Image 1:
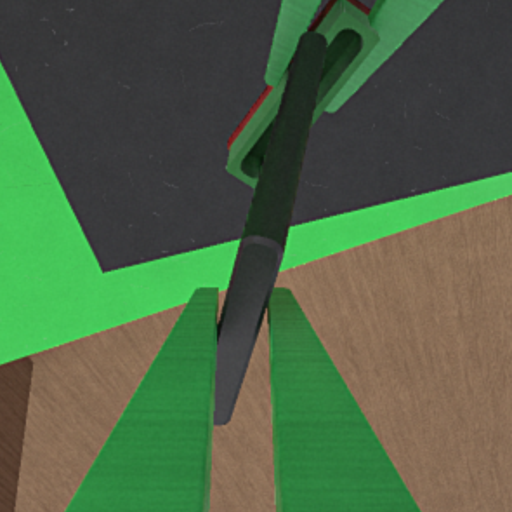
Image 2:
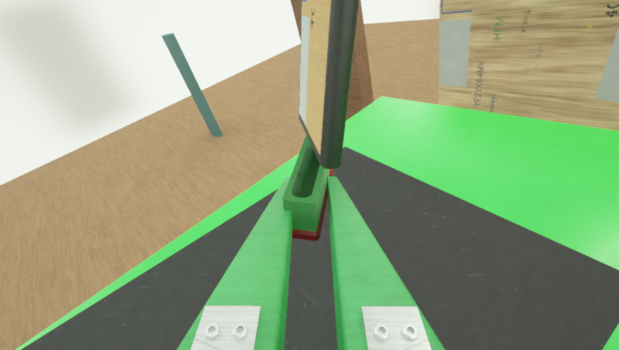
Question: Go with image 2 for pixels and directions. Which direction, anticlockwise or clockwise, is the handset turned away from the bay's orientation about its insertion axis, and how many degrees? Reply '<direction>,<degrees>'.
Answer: anticlockwise,22

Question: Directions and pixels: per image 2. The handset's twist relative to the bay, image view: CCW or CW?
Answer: CCW

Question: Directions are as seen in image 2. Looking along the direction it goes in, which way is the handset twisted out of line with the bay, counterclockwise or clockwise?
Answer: It's twisted 22° counterclockwise out of line.

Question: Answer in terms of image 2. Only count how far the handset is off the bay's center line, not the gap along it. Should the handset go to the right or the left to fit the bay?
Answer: It should go to the left.

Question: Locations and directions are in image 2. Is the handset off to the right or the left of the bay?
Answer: It's off to the right.

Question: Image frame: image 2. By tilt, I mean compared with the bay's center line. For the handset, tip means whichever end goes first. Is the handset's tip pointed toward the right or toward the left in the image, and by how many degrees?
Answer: Toward the left, 4°

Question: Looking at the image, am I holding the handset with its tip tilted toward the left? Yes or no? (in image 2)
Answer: Yes

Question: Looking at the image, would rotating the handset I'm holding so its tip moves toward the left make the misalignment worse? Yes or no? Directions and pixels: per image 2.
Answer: Yes

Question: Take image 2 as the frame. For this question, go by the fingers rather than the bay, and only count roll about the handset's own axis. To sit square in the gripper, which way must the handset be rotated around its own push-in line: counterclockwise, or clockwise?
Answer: It must be rotated counterclockwise, by 12 degrees.

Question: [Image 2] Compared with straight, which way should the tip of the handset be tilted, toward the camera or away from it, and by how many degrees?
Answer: Away from the camera, 8°

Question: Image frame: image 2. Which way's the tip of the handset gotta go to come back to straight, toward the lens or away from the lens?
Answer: Away

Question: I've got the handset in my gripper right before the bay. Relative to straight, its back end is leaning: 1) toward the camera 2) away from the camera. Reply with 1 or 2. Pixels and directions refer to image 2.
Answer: 2
